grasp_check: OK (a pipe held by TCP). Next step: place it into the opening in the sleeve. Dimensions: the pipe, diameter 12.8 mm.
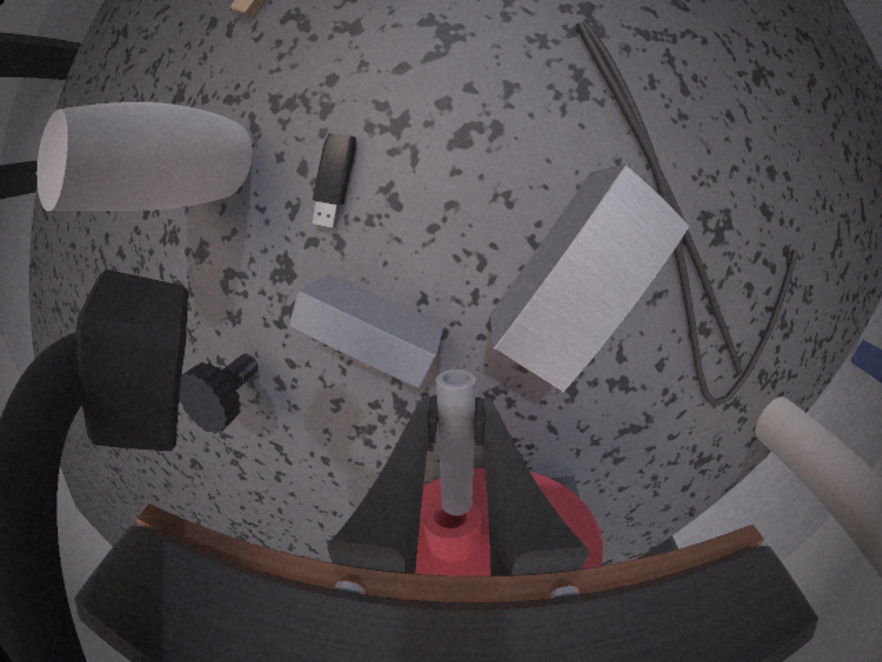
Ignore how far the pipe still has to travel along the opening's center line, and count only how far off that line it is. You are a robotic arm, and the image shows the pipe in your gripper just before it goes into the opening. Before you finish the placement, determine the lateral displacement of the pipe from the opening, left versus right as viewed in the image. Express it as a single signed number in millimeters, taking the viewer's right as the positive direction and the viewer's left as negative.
+3 mm

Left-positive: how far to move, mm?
3 mm

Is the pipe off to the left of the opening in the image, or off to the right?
It's off to the right.

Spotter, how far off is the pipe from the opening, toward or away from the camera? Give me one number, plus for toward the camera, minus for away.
+4 mm

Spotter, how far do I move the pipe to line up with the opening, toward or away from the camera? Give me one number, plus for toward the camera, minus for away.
-4 mm

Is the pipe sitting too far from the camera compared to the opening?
No

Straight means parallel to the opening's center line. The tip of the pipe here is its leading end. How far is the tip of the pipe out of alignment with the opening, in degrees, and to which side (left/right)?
3.2 degrees, left

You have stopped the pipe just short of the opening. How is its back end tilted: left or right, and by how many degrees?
Right, 3.2°

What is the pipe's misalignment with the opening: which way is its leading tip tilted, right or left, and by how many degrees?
Left, 3.2 degrees
